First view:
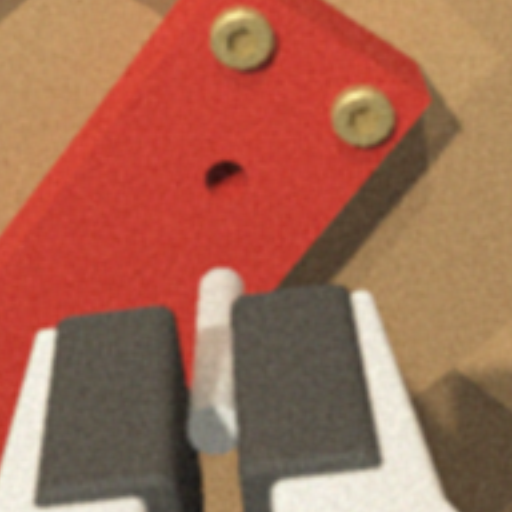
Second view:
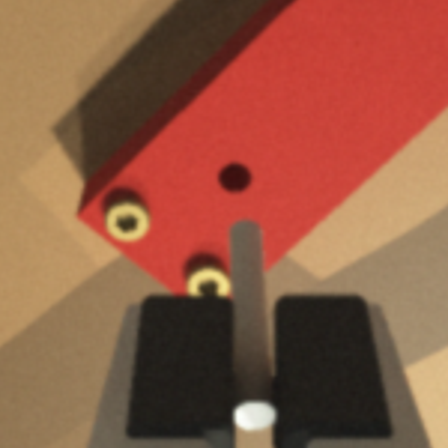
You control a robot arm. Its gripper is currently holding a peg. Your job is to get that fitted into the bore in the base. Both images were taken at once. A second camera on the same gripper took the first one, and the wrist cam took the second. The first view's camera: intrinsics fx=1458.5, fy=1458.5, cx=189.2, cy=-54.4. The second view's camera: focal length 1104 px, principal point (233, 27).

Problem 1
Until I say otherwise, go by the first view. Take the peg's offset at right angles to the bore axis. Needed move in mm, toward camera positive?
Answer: 2.0 mm

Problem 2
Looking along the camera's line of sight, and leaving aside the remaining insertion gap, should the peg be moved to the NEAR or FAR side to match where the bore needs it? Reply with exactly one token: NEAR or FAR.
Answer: NEAR

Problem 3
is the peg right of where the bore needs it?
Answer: no

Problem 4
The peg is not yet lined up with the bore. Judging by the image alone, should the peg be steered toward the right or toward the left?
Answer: Toward the right

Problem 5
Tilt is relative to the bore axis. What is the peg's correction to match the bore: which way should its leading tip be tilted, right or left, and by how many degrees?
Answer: Left, 2 degrees

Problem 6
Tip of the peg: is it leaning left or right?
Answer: Right.

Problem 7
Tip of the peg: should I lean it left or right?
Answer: Left.

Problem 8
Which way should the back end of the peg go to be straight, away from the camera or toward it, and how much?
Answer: Away from the camera, 11 degrees.
